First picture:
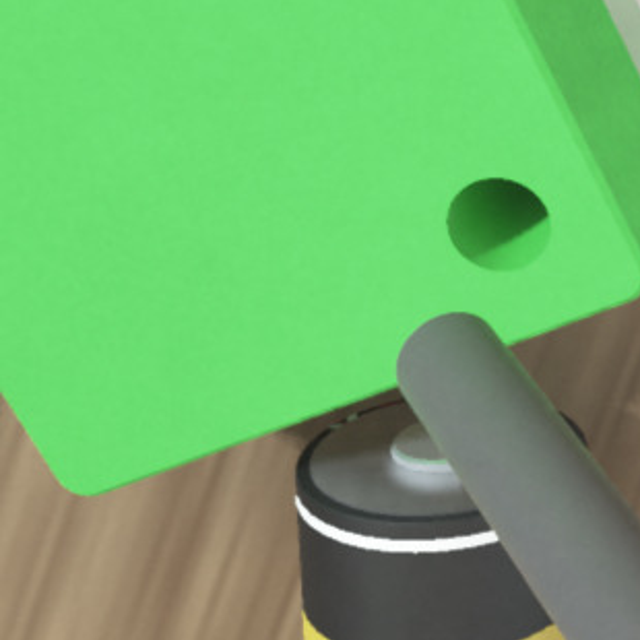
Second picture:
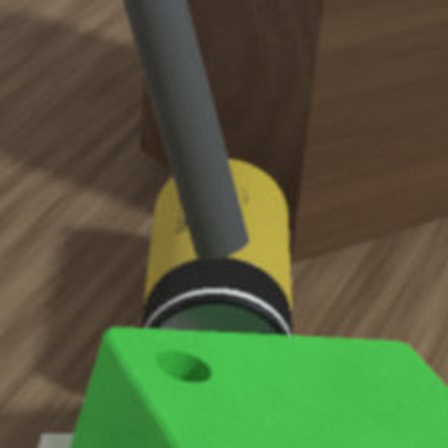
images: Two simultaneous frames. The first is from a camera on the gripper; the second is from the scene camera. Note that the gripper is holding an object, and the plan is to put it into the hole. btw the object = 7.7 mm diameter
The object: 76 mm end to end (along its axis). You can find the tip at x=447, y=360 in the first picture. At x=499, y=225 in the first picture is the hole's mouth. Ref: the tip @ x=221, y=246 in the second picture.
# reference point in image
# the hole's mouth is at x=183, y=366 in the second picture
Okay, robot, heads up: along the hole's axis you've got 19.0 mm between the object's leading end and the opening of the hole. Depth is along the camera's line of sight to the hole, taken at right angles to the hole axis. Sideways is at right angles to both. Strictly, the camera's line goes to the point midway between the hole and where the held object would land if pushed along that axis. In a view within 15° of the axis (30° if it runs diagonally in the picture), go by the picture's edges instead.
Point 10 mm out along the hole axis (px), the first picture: x=471, y=284
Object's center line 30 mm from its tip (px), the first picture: x=609, y=585
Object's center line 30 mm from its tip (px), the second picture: x=164, y=36
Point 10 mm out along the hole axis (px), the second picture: x=204, y=306
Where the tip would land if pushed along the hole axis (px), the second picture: x=182, y=361
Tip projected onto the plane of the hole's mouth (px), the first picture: x=501, y=239
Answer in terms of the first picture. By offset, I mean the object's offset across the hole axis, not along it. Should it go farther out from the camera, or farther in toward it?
Farther in toward the camera, 1.1 mm.
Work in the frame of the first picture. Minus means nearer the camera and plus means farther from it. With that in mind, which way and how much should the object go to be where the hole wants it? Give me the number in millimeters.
-1.1 mm
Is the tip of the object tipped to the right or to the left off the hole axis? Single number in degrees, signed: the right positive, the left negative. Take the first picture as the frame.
-28
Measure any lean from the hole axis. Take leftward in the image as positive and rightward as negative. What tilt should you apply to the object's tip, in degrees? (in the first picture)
-28°
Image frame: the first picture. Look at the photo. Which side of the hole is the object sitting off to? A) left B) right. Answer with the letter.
B
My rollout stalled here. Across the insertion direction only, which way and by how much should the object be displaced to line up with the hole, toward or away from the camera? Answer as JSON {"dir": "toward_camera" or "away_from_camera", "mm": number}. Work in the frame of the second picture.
{"dir": "toward_camera", "mm": 1.3}
